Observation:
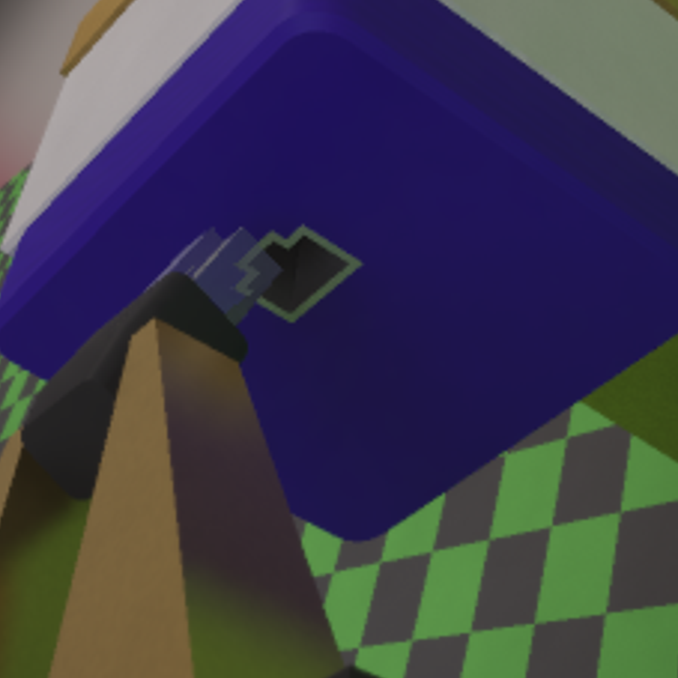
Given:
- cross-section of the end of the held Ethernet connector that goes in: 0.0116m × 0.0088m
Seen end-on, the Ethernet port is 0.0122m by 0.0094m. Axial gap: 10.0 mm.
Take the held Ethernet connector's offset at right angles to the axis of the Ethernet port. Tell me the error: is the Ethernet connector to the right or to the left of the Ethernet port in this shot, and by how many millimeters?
To the left, 8 millimeters
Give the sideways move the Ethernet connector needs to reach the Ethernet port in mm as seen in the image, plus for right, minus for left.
+8 mm
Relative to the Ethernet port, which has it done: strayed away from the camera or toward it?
toward
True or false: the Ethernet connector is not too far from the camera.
True
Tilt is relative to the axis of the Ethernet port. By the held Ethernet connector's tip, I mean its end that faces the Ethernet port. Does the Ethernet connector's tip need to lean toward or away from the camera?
It needs to lean toward the camera.
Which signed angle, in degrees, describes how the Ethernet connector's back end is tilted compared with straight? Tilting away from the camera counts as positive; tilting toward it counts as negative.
-11°
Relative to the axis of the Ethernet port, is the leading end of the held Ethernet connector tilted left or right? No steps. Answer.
right
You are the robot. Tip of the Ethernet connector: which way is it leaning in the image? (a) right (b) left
a
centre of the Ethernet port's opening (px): [297, 275]
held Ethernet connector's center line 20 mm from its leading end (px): [148, 368]
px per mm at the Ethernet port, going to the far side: 5.7
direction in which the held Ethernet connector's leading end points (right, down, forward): [0.34, -0.35, 0.87]
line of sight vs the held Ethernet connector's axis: 40°
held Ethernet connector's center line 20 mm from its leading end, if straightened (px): [205, 410]
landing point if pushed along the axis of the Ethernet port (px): [242, 212]
